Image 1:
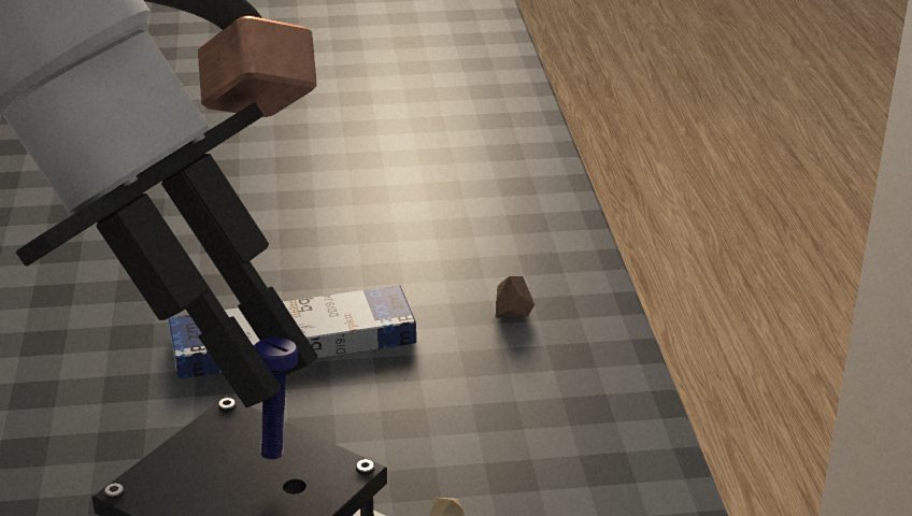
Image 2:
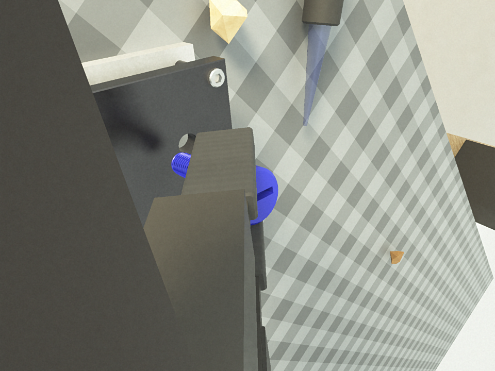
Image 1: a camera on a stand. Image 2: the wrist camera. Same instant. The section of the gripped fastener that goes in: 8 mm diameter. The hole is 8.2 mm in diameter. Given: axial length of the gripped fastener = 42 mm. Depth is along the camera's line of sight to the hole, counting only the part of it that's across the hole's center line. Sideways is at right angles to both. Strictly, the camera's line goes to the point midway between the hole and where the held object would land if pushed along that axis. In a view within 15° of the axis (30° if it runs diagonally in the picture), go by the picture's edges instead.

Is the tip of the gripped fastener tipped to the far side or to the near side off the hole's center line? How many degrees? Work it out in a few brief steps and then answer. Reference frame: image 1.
If it were straight, the gripped fastener would be seen about 51° from end-on
It's seen about 58° from end-on
Its rear end leans 58 - 51 = 7° to the far side, so its tip points to the near side
So: Near side, 7°
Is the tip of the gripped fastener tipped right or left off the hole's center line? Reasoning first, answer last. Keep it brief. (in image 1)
Tip at (271, 454)
30 mm back along its center line: (274, 378)
If it were straight, that would be at (266, 385)
The difference has a component of 8.7 px right
At about 2.96 px/mm, that's 8.7 / 2.96 = 2.9 mm
Its rear end leans asin(2.9 / 30) = 6° that way, so its tip points left
So: Left
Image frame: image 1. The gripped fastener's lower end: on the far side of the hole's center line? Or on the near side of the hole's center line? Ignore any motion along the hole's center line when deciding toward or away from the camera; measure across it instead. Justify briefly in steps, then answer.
Image 1: tip at (271, 454), hole at (294, 486)
Image 2: tip at (181, 163), hole at (188, 144)
Let g be the gap along the axis, d the offset away from image 1's camera, and s the offset to the right in image 1
s ≈ -7.0 mm
In image 1 it looks 11.8 mm out along the axis: 0.76 g + 0.65 d + 0.01 s = 11.8
In image 2 it looks 1.3 mm out along the axis: 0.57 g - 0.82 d + 0.02 s = 1.3
Solving: g = 10.7 mm, d = 5.7 mm
So: Far side
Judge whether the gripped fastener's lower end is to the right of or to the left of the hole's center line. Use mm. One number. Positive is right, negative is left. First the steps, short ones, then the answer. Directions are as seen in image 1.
Tip at (271, 454), hole at (294, 486)
Gap along the axis ≈ 10.7 mm
Pushed straight in, it lands at (273, 477)
Its miss has a component of 20.1 px left
Scale that way ≈ 2.86 px/mm
Offset = 20.1 / 2.86 = 7.0 mm
So: -7.0
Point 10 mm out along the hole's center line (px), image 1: (292, 464)
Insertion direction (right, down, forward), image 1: [0.00, 0.85, 0.53]
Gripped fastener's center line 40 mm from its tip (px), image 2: (251, 194)
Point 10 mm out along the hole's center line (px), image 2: (202, 152)
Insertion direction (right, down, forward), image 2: [-0.62, -0.38, 0.69]
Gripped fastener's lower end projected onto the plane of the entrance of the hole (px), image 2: (167, 153)
